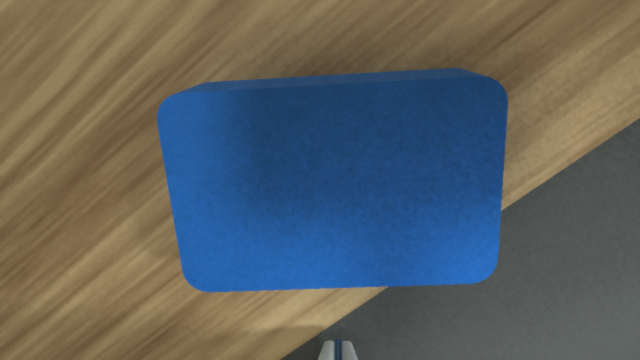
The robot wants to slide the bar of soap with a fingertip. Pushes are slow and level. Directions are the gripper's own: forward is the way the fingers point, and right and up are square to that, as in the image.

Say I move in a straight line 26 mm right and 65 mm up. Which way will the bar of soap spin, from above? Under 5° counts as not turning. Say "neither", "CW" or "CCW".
CCW
